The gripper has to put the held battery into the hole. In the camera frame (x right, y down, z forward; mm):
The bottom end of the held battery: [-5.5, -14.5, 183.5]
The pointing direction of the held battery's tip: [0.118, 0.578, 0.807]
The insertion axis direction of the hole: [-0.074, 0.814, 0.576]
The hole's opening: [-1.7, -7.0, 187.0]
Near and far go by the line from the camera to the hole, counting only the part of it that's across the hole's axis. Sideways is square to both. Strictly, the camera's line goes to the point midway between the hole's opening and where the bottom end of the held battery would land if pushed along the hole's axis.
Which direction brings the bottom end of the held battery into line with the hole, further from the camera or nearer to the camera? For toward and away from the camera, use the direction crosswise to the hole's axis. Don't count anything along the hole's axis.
Nearer
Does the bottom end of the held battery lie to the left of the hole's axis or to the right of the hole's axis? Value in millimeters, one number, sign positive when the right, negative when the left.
-4.4
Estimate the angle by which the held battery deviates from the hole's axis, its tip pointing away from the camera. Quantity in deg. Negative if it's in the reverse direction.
19.6
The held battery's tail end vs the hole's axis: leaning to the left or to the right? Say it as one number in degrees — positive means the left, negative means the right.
10.3
